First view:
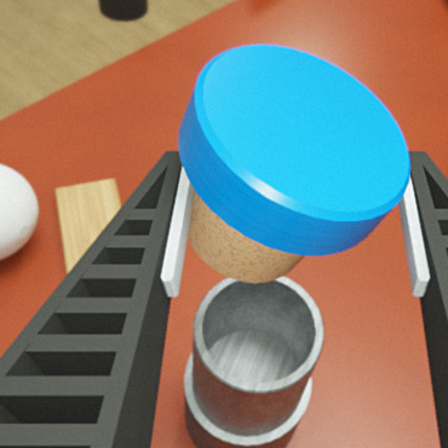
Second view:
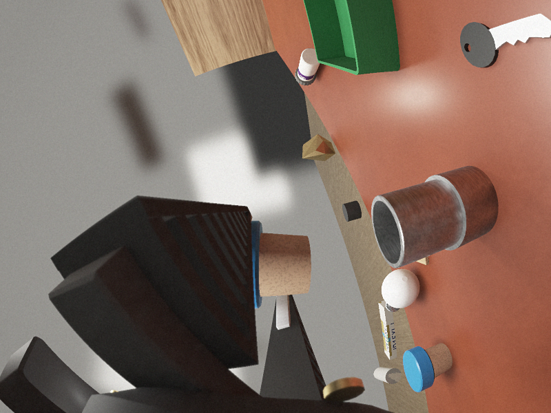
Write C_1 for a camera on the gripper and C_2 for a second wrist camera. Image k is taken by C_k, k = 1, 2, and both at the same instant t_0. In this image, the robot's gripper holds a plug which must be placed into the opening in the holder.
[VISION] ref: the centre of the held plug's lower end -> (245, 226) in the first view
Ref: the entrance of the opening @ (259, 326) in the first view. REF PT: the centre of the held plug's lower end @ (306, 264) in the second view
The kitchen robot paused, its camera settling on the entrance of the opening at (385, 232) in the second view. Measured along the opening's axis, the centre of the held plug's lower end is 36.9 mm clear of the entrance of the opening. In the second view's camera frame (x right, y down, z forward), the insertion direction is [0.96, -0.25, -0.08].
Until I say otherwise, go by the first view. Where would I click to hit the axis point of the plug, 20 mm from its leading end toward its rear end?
(283, 165)
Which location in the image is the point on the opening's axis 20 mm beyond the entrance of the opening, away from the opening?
(268, 284)
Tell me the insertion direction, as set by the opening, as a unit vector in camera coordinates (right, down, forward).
[-0.15, 0.67, 0.73]
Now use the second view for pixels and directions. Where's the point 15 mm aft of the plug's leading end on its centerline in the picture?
(272, 264)
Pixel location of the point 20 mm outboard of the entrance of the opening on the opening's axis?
(342, 245)
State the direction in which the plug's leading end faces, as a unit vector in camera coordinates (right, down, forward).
[1.00, 0.00, 0.00]
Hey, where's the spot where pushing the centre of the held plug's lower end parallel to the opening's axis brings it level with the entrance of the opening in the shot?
(383, 242)
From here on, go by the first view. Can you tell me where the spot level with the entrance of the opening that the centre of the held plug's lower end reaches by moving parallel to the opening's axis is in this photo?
(233, 313)
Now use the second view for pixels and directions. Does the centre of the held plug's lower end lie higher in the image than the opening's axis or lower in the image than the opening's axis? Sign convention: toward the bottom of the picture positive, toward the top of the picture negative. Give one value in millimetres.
4.1
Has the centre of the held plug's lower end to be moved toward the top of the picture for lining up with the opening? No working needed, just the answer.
yes
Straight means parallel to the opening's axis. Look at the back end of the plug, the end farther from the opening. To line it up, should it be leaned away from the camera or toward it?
Away
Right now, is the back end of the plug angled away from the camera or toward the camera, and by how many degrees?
Toward the camera, 8 degrees
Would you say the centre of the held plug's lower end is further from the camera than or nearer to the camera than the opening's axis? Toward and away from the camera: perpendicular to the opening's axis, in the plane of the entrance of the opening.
further
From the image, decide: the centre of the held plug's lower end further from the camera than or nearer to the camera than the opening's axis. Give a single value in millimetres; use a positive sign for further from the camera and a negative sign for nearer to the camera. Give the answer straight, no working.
6.1
